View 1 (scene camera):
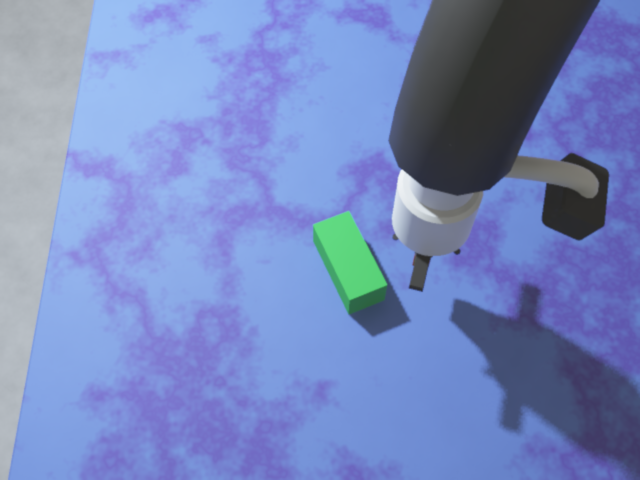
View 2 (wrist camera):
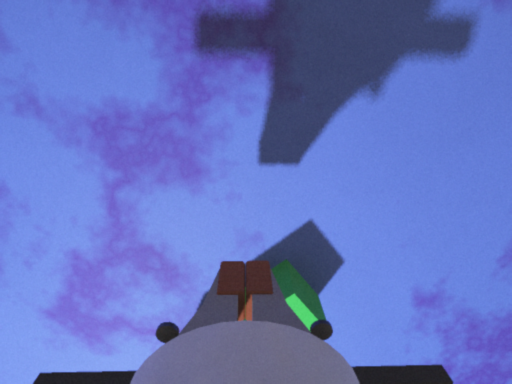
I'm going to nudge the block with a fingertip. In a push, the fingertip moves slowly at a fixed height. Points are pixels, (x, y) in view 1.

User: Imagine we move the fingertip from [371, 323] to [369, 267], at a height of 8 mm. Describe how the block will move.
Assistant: It slides, and turns counterclockwise by about 35° (seen from above).
